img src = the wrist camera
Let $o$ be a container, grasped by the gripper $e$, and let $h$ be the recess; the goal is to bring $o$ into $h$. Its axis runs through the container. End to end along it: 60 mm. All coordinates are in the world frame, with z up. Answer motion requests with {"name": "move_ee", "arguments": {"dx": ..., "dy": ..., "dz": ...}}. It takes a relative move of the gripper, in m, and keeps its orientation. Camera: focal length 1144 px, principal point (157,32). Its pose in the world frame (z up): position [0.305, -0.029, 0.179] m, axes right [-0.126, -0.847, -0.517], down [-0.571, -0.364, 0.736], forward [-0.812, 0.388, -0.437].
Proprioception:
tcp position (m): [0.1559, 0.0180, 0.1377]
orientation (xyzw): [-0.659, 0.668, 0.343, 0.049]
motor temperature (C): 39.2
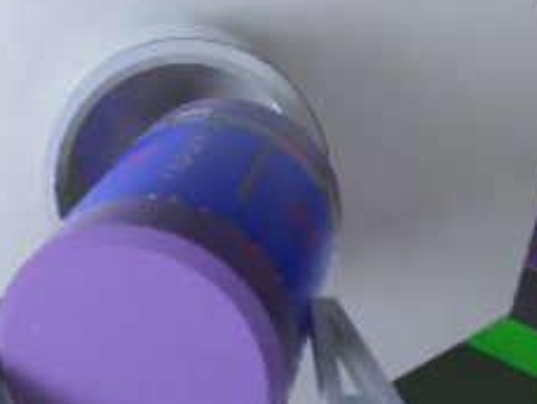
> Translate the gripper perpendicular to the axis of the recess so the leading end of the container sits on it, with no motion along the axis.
{"name": "move_ee", "arguments": {"dx": 0.0014, "dy": 0.0069, "dz": 0.0037}}

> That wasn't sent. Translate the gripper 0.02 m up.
{"name": "move_ee", "arguments": {"dx": 0.0000, "dy": 0.0000, "dz": 0.0200}}
